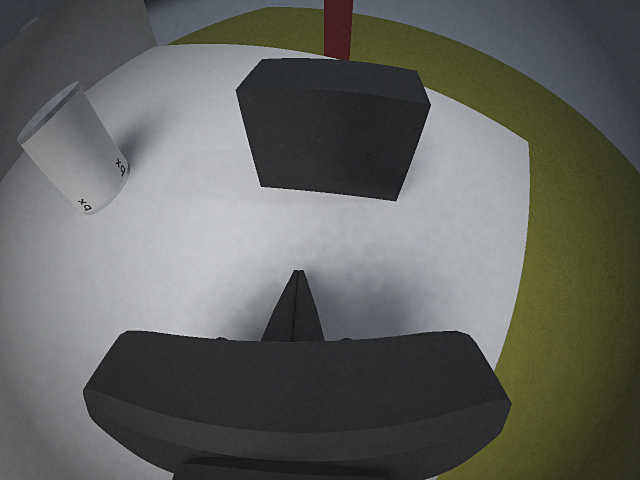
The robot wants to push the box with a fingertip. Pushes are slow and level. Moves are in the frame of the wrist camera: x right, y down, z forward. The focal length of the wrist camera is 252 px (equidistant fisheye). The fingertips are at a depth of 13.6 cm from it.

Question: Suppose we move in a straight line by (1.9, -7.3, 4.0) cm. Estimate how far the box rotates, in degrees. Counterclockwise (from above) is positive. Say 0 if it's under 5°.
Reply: 0

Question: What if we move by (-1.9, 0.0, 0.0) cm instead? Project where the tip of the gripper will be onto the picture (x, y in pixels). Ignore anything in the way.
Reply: (265, 275)

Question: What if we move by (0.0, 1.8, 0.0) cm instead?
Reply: (299, 307)

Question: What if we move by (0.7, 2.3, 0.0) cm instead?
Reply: (311, 316)
